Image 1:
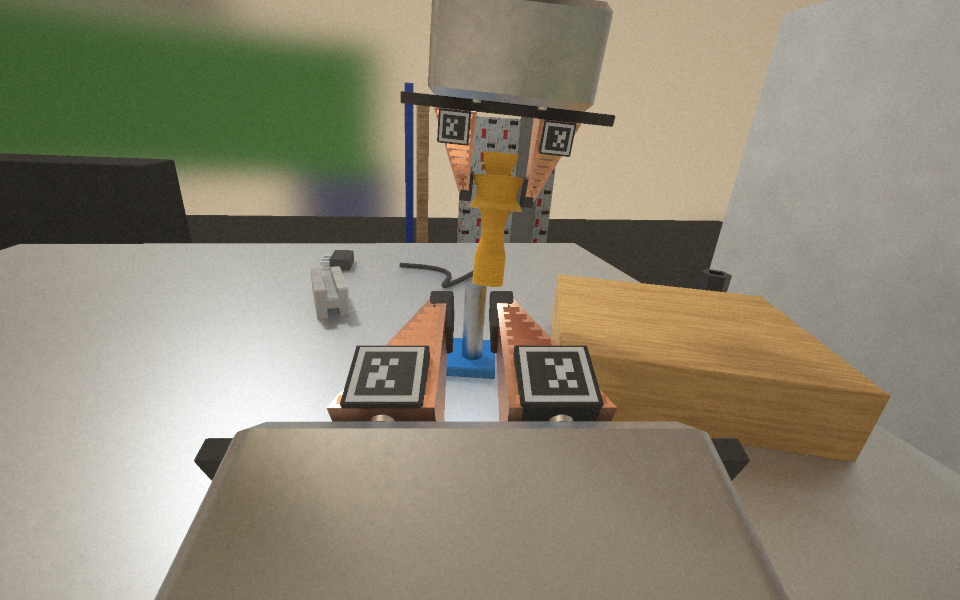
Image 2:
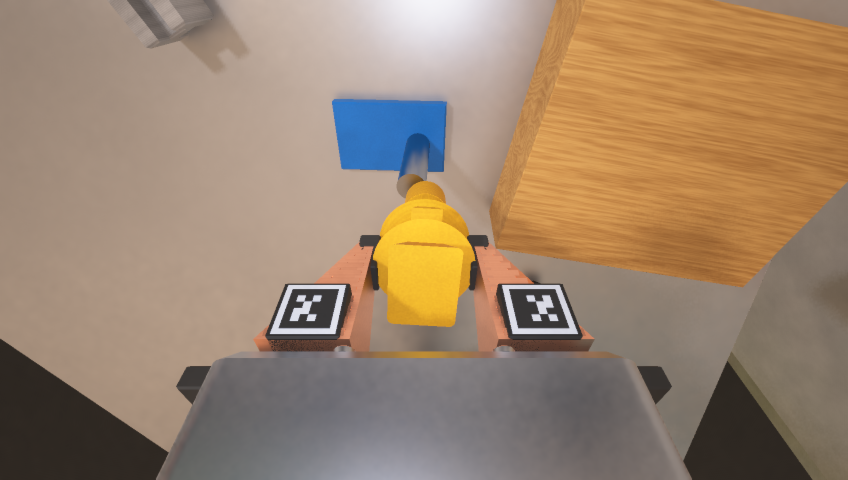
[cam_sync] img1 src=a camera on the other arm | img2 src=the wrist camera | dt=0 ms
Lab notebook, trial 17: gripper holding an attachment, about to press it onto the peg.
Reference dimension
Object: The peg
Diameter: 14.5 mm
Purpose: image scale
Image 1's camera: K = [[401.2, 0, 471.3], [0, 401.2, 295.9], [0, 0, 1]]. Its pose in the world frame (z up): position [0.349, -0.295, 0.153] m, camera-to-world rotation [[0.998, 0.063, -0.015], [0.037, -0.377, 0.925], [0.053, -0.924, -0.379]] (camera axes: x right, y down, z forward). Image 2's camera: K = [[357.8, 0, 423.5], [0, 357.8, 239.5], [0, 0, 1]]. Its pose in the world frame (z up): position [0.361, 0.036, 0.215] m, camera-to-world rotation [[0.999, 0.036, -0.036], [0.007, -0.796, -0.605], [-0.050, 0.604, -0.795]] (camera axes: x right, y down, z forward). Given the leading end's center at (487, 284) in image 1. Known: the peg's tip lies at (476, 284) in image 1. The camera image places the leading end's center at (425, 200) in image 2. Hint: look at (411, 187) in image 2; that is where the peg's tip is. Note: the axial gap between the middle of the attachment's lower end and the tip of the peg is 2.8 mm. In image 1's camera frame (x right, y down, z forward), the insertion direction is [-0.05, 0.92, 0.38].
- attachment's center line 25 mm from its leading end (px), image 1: (491, 244)
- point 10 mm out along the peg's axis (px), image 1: (476, 270)
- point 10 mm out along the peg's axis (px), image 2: (409, 197)
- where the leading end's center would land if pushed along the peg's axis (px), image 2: (425, 197)
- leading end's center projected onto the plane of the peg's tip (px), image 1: (487, 288)
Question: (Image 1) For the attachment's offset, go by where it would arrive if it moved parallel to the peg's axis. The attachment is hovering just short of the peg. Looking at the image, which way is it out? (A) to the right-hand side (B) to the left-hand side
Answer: A
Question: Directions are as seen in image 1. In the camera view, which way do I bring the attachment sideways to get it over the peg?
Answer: To the left
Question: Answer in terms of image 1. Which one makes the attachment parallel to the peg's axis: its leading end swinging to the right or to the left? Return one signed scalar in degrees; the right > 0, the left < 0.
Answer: 2
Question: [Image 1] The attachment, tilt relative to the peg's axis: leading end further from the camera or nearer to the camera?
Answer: nearer
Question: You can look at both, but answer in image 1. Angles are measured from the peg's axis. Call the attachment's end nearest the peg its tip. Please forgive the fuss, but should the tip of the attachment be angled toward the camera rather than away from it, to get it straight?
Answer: No
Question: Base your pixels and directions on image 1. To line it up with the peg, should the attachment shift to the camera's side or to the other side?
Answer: the other side
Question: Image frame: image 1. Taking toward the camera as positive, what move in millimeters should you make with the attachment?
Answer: -5.4 mm
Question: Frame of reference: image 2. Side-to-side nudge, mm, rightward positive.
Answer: -7.8 mm
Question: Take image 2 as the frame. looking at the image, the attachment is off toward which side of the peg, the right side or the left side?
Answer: the right side
